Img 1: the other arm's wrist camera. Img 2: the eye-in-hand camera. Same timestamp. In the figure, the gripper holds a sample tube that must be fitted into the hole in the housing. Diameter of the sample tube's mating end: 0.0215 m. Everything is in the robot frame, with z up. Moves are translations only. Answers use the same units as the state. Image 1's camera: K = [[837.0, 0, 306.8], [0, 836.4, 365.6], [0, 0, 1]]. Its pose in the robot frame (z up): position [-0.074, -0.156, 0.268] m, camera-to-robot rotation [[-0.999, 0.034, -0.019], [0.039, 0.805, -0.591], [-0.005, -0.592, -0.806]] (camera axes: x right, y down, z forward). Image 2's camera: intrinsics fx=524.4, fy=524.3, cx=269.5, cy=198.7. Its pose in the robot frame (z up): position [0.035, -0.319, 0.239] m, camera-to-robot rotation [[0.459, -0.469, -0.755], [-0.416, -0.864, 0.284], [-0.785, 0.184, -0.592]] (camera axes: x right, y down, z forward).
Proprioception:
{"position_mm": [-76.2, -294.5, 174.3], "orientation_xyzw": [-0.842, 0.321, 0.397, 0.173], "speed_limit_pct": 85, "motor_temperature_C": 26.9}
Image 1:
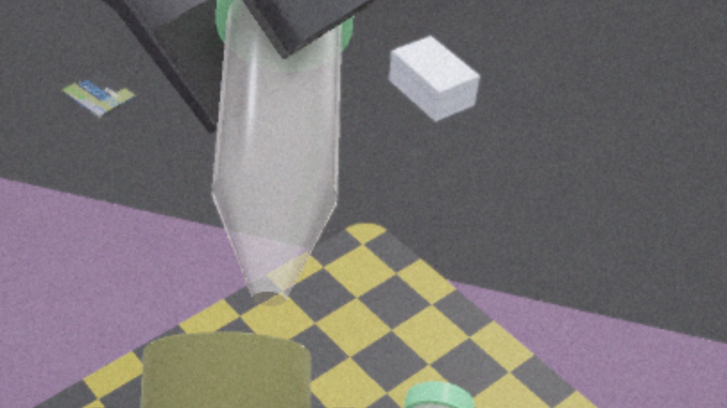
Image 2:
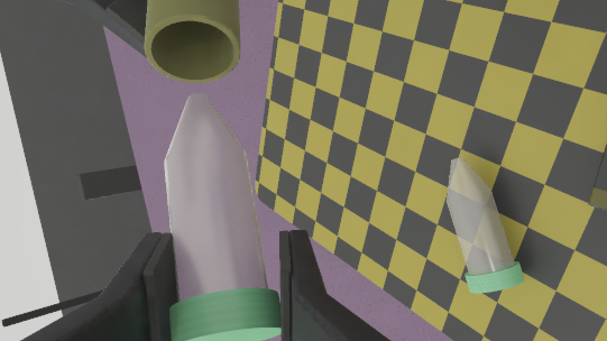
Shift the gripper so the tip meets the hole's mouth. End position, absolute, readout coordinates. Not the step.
[-69.6, -284.0, 173.8]
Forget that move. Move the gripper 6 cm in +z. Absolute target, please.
[-76.2, -294.5, 234.3]
